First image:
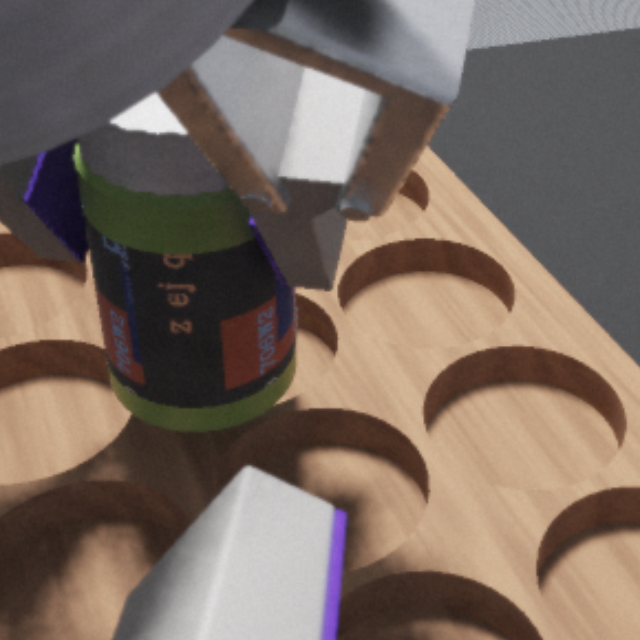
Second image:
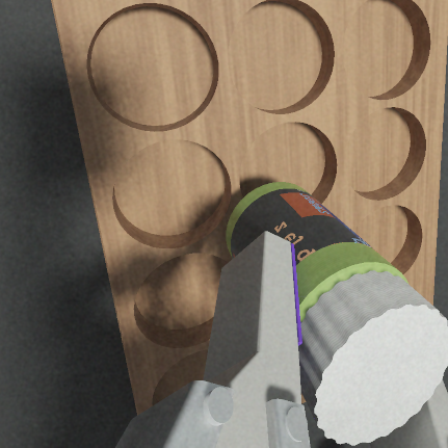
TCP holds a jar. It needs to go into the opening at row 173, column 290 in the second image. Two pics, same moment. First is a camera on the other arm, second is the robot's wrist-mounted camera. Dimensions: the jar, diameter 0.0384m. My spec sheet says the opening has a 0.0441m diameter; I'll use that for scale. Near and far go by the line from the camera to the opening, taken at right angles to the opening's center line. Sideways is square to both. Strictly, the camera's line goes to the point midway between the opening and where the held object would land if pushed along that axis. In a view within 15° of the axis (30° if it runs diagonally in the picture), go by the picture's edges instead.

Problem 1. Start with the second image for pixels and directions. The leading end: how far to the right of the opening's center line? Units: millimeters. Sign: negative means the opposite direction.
-20

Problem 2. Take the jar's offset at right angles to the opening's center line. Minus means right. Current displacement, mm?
20 mm

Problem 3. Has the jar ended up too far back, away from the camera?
Yes

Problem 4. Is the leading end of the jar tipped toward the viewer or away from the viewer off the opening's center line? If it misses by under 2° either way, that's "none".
toward
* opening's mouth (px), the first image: (242, 344)
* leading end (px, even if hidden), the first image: (205, 371)
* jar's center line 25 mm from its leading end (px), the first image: (197, 279)
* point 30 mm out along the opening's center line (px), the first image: (231, 238)
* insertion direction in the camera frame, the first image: [-0.02, 0.80, 0.60]
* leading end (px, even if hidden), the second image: (271, 225)
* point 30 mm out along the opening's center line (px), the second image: (324, 201)
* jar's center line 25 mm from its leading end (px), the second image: (299, 261)
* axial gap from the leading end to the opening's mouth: 10 mm
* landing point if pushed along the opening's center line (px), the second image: (264, 215)
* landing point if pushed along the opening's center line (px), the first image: (210, 404)

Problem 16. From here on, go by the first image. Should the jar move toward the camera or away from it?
away

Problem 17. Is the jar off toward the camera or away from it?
toward

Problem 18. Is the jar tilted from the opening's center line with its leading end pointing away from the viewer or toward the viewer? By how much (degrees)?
2° away

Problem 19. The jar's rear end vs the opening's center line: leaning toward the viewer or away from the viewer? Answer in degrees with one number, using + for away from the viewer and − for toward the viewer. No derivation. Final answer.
-2
